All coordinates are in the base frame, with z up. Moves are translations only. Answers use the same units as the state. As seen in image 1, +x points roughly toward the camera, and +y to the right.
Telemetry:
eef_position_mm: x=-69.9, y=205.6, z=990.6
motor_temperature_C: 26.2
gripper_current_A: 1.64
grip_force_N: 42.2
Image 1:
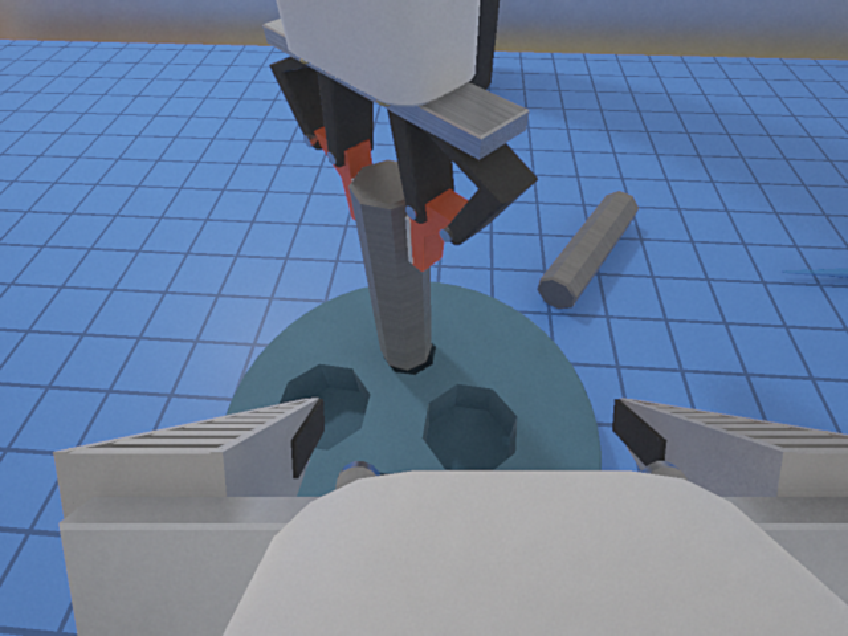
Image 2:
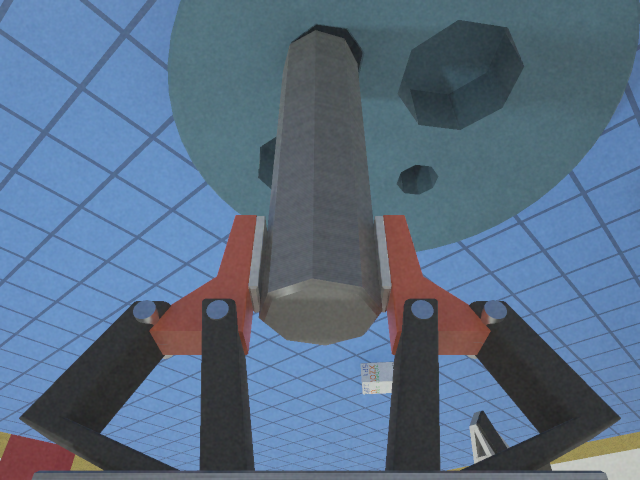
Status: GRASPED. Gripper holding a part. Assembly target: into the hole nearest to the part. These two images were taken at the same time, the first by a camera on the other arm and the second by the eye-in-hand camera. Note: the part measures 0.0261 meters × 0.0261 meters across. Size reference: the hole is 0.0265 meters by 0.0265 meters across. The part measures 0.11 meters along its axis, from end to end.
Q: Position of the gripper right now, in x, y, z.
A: x=-69.9, y=205.6, z=990.6
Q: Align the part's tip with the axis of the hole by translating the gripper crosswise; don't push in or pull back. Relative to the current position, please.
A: x=1.1, y=2.0, z=0.0
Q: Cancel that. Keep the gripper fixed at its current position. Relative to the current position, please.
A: x=0.0, y=0.0, z=0.0
